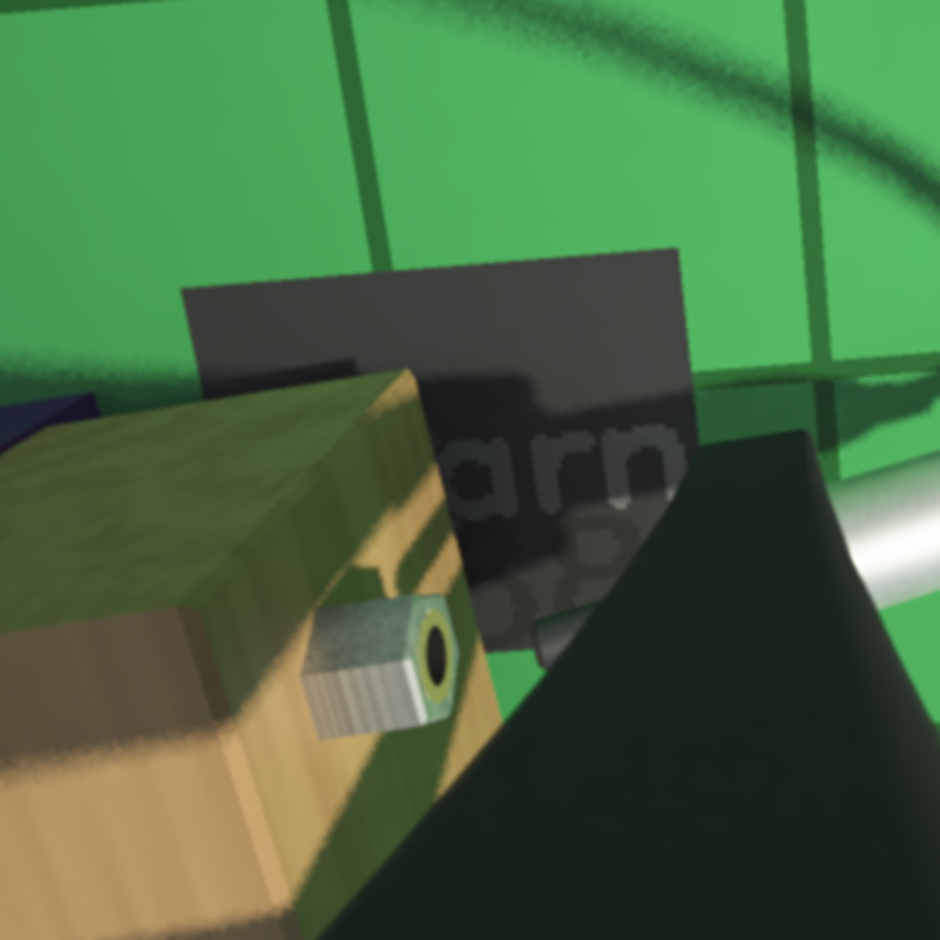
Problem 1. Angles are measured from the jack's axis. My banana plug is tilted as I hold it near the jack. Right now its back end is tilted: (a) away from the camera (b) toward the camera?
a
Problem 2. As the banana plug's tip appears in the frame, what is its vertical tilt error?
Tip tilted down
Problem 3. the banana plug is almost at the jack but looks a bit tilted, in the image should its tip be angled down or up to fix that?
its tip should be angled up.
